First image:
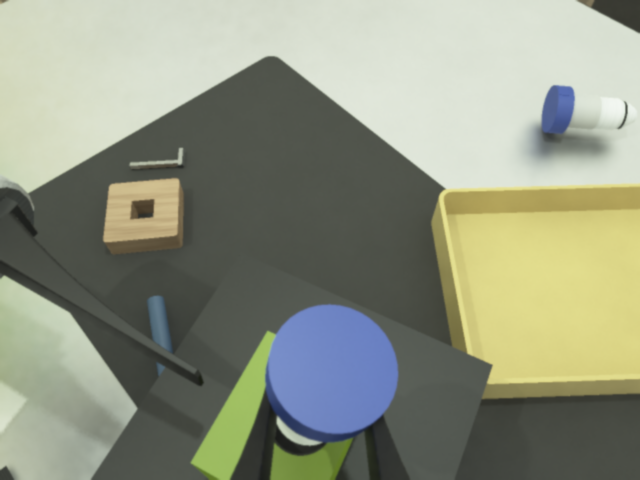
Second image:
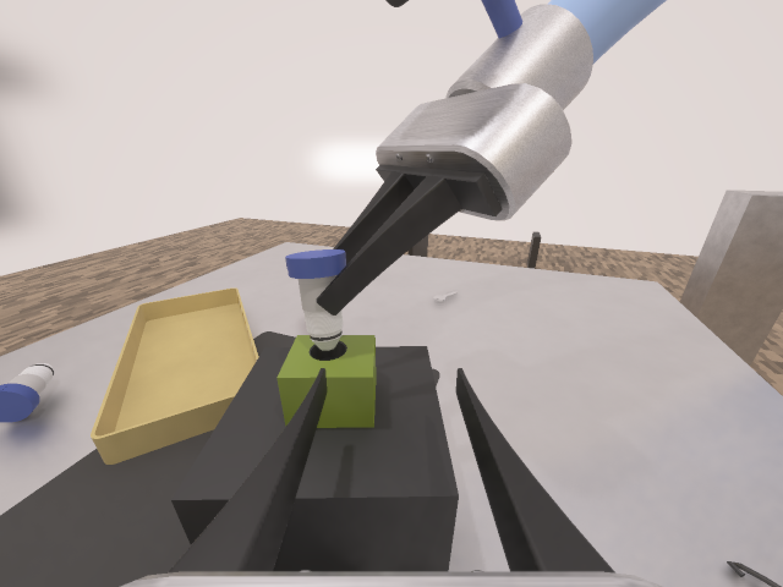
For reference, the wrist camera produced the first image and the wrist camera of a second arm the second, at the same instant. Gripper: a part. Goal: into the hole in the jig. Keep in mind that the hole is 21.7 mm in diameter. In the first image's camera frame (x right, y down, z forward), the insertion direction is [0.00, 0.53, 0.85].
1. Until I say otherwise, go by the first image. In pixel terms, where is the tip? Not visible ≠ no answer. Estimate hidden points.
(302, 418)
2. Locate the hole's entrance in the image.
(301, 420)
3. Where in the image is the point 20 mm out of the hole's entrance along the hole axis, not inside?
(299, 404)
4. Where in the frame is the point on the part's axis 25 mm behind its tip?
(313, 399)
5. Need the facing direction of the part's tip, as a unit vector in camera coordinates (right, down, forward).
[-0.16, 0.51, 0.84]
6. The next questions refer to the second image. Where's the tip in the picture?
(327, 347)
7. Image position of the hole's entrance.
(328, 349)
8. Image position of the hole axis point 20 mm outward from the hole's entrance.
(325, 321)
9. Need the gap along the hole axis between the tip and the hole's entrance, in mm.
2
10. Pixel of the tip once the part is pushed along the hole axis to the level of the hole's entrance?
(328, 349)
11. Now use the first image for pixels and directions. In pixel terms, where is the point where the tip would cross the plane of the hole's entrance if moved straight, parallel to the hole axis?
(302, 420)
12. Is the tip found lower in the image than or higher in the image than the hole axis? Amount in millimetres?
0 mm
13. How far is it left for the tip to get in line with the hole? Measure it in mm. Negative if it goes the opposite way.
0
